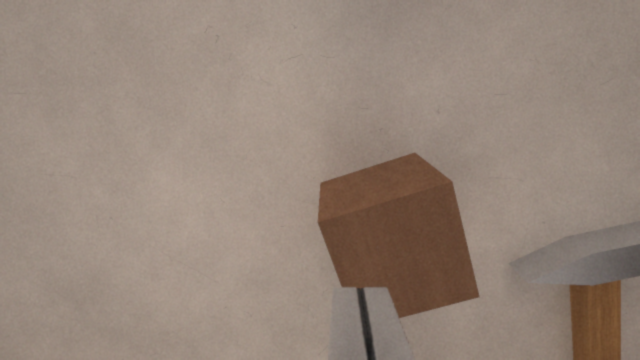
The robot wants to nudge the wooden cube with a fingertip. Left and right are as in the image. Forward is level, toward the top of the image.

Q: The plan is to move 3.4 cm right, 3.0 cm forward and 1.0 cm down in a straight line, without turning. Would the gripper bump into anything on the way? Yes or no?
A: No
